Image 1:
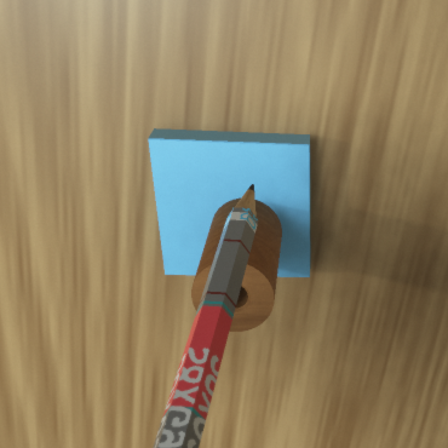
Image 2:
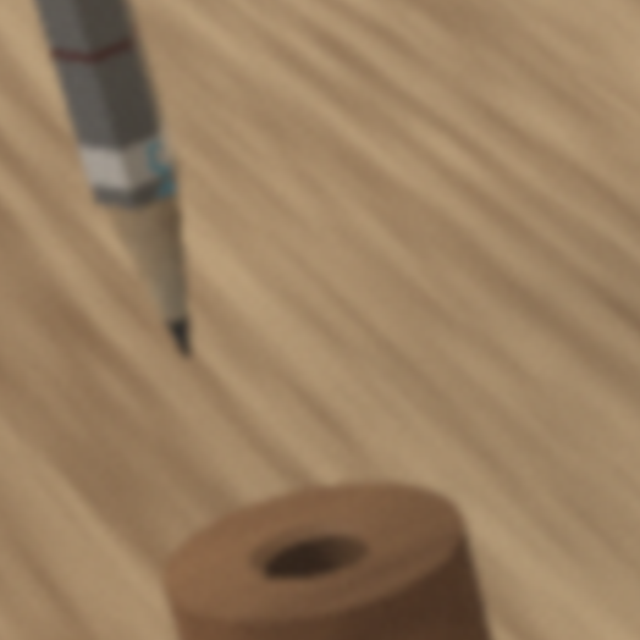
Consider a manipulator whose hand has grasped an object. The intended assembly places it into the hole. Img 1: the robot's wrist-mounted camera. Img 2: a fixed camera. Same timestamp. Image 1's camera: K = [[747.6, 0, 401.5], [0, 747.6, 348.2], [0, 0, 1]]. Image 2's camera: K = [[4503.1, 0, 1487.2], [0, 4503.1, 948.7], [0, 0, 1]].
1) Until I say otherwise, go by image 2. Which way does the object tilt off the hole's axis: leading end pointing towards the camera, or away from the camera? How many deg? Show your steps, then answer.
Leading end at [187, 355]
30 mm back along its center line: [95, 43]
If it were straight, that would be at [96, 20]
The difference has a component of 18.7 px towards the camera
At about 3.94 px/mm, that's 18.7 / 3.94 = 4.7 mm
Its back end leans asin(4.7 / 30) = 9° that way, so its leading end points away from the camera
Answer: 9 deg away
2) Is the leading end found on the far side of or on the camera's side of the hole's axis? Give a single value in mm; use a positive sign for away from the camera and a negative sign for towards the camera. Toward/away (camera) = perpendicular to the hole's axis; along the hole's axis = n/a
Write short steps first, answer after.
Image 2: leading end at [187, 355], hole at [314, 549]
Image 1: leading end at [252, 185], hole at [233, 297]
Let g be the gap along the axis, d the offset away from image 2's camera, and s the offset to the right in image 2
s ≈ -5.8 mm
In image 2 it looks 18.4 mm out along the axis: 0.91 g + 0.42 d = 18.4
In image 1 it looks -29.9 mm out along the axis: 0.51 g - 0.85 d + 0.11 s = -29.9
Solving: g = 3.4 mm, d = 36.5 mm
Answer: 36.5
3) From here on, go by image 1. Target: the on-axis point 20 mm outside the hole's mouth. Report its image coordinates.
[225, 334]
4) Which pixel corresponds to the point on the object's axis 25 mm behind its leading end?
[237, 238]
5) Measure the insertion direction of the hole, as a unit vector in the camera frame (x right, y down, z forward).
[-0.08, -0.56, 0.82]
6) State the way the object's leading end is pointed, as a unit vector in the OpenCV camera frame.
[0.00, -0.67, 0.74]
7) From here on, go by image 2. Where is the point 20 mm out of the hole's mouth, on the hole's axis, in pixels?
[253, 318]
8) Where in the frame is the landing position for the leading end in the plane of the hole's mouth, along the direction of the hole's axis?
[197, 392]
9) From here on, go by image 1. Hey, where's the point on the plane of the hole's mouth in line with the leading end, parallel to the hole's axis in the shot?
[253, 180]
